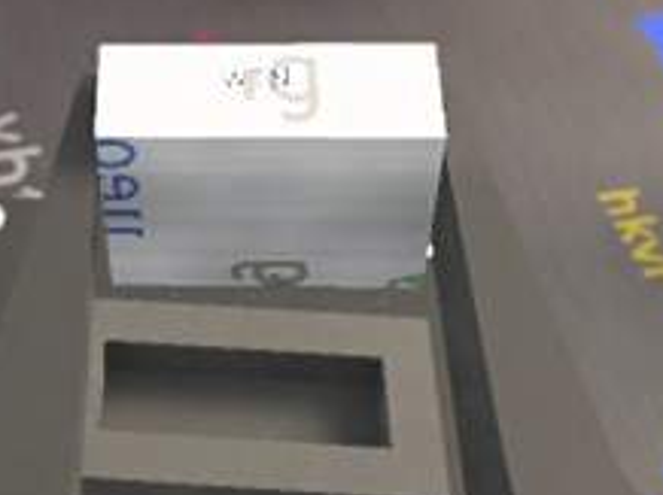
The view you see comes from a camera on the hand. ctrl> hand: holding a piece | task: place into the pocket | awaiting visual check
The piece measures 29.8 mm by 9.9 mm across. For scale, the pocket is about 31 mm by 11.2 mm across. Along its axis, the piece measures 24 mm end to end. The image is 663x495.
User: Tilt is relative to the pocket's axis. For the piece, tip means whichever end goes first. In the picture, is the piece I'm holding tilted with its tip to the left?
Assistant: No
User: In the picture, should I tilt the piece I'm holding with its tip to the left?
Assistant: Yes
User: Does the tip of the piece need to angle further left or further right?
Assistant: Further left
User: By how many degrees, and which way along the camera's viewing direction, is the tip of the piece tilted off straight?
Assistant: 8° away from the camera
